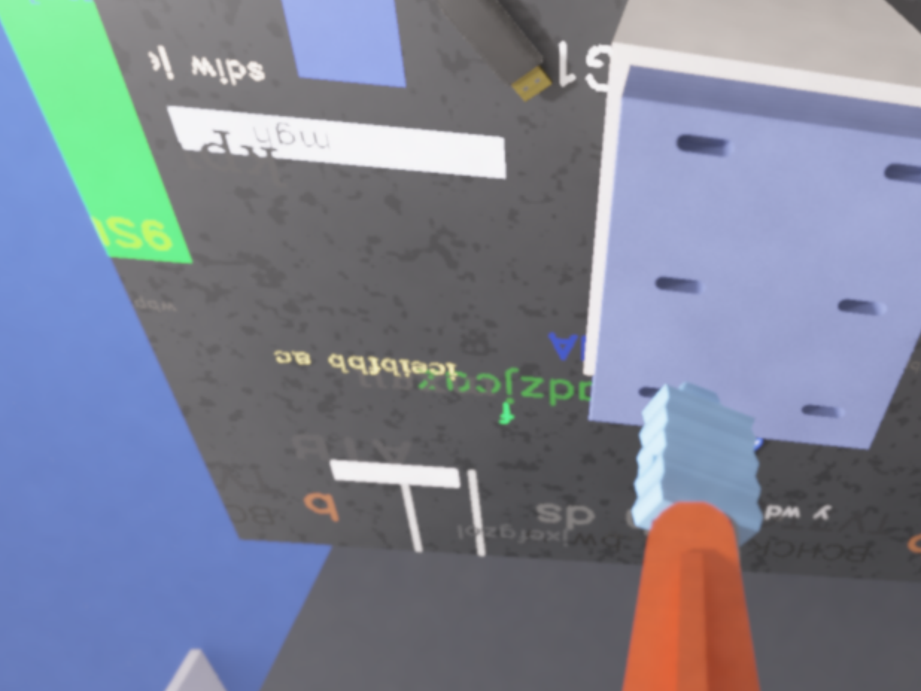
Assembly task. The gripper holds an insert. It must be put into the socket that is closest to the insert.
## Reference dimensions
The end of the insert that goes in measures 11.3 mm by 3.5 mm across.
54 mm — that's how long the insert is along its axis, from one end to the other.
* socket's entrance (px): [680, 285]
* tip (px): [699, 390]
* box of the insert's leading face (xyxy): [681, 382, 716, 398]
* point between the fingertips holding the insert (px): [691, 551]
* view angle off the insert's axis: 51°
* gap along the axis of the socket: 29.0 mm
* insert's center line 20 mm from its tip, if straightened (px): [699, 481]
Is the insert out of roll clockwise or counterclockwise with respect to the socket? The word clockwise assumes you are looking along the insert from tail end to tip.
clockwise
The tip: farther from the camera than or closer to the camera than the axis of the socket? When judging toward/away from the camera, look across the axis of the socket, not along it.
farther
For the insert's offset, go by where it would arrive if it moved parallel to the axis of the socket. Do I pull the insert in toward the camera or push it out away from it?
Pull it in toward the camera, 3.2 mm.
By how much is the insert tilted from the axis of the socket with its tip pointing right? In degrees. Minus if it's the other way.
1
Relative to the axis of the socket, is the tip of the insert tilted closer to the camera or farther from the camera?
closer
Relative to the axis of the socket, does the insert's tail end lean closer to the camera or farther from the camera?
farther
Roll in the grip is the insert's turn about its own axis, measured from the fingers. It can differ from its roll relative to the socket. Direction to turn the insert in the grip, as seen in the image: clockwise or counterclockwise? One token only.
counterclockwise
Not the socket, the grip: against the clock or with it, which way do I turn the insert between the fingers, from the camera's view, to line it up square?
against
